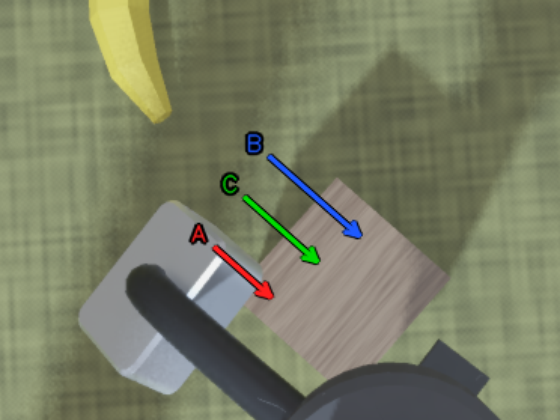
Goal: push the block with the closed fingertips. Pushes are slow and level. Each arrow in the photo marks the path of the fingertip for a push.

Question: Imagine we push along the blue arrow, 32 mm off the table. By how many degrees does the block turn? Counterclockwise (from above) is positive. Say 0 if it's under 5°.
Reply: -16
